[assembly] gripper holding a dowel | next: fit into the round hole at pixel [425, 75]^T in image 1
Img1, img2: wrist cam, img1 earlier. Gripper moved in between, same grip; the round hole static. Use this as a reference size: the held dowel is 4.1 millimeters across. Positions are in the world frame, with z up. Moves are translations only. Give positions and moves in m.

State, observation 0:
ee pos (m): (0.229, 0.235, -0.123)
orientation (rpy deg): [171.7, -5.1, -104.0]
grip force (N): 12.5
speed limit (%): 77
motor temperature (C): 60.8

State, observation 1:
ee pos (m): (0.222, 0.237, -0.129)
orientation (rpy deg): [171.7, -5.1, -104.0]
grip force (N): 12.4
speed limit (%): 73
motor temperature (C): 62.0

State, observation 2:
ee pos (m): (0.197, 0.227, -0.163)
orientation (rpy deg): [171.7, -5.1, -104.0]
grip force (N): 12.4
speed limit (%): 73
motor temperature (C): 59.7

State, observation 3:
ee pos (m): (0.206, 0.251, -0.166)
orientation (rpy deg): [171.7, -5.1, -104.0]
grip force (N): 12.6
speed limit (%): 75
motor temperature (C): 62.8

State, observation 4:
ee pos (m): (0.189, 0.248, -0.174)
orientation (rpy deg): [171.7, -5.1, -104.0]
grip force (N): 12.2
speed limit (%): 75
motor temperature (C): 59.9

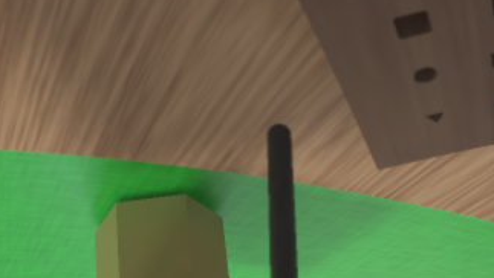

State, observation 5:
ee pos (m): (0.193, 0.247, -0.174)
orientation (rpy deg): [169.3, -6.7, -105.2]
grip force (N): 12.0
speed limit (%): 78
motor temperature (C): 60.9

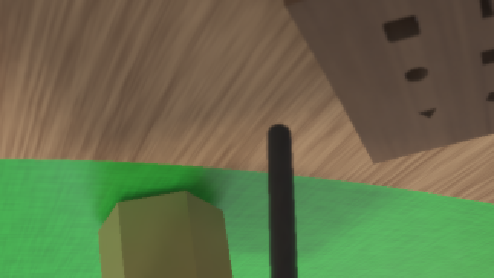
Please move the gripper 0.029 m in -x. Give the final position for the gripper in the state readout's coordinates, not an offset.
(0.164, 0.247, -0.174)
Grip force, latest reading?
12.0 N
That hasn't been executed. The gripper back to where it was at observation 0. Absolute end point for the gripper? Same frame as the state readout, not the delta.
(0.229, 0.235, -0.123)
